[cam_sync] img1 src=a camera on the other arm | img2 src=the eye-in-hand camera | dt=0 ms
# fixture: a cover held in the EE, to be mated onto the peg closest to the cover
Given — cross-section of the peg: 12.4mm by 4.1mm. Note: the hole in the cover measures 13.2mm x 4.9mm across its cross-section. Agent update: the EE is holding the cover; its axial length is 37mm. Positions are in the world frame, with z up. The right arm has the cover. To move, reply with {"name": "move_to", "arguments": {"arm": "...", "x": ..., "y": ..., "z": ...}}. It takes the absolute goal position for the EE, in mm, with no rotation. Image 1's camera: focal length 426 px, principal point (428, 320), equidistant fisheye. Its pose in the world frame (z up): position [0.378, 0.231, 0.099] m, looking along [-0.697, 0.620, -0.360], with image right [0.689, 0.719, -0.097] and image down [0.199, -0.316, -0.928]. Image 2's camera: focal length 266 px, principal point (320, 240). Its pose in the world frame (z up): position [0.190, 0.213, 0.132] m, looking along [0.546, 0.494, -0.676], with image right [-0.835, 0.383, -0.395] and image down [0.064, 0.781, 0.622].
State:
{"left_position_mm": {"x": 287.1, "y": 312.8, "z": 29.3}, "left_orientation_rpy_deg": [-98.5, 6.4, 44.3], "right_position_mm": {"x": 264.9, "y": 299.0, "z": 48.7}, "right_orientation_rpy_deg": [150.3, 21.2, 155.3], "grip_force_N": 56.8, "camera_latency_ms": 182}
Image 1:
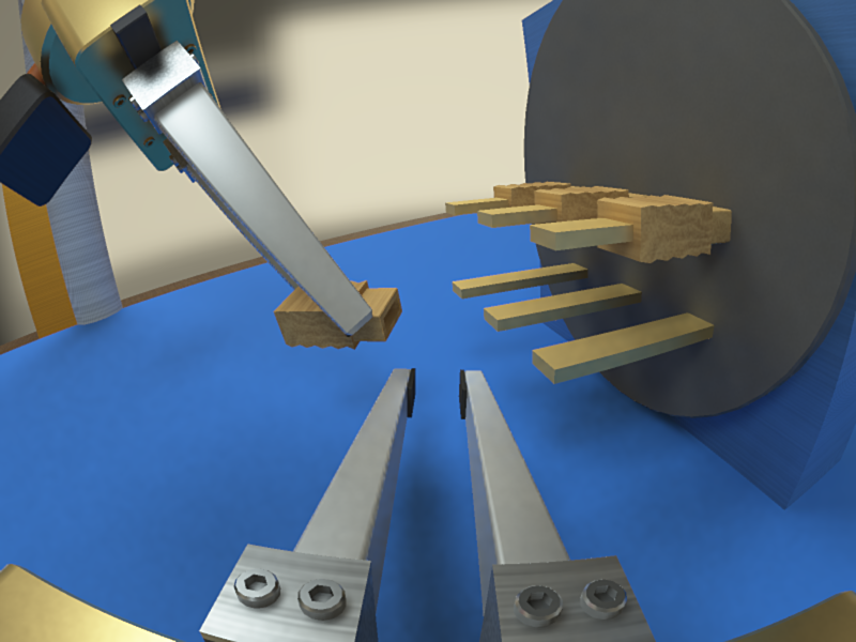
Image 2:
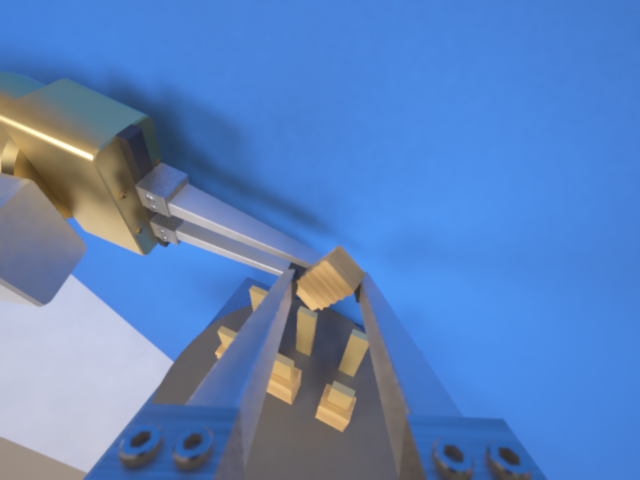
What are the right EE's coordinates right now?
{"x": 264.9, "y": 299.0, "z": 48.7}
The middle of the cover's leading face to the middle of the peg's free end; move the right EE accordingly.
{"name": "move_to", "arguments": {"arm": "right", "x": 281.5, "y": 326.3, "z": 41.1}}
